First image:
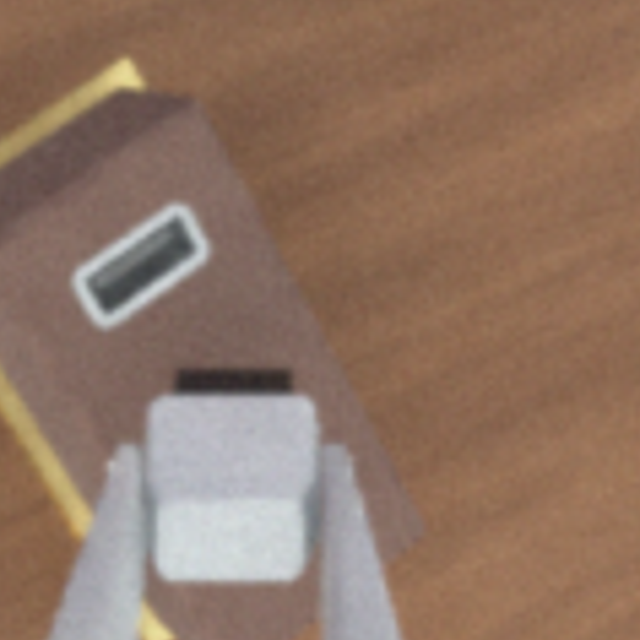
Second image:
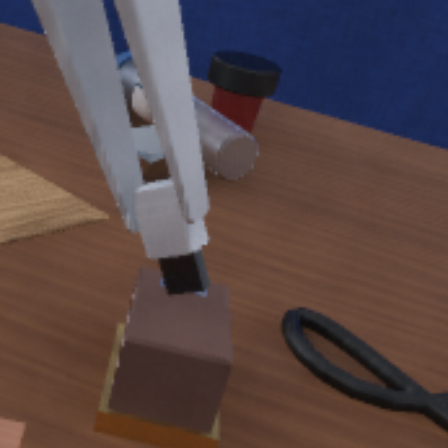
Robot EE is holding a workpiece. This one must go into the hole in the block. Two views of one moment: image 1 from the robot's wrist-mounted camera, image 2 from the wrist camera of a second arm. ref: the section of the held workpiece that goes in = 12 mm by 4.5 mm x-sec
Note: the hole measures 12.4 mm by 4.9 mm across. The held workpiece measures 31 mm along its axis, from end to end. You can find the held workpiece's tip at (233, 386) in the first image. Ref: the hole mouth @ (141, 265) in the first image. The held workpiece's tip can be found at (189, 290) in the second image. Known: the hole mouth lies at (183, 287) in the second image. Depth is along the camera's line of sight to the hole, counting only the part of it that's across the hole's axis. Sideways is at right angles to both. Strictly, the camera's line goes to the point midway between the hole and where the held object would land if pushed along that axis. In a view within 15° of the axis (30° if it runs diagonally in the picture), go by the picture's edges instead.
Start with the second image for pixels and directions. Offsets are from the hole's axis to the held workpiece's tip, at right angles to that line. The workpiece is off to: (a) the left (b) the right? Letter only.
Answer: b
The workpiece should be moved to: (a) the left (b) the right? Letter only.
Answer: a
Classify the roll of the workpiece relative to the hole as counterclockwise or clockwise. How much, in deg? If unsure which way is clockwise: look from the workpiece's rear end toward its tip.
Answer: 26.1° clockwise
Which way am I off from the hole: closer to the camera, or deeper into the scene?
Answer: Closer to the camera.
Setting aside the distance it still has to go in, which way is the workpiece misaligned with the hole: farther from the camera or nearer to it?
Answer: Nearer
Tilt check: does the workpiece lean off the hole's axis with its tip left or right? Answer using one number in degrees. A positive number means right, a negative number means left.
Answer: 29.3
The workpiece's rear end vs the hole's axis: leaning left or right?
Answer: left
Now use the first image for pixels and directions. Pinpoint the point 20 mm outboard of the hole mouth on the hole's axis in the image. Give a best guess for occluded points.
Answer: (227, 297)
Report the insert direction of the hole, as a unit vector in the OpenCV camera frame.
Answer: [-0.44, -0.17, 0.88]
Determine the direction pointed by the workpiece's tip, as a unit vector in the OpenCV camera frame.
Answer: [0.02, -0.40, 0.92]
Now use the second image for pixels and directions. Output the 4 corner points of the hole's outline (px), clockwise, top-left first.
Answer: (163, 279), (204, 289), (203, 294), (163, 285)
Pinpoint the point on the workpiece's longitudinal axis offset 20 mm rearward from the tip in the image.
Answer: (170, 223)
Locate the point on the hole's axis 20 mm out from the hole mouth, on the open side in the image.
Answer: (201, 223)
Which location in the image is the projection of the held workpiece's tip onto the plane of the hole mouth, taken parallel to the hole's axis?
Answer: (185, 305)
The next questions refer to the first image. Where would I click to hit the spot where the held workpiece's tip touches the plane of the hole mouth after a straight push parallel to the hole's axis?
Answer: (214, 377)
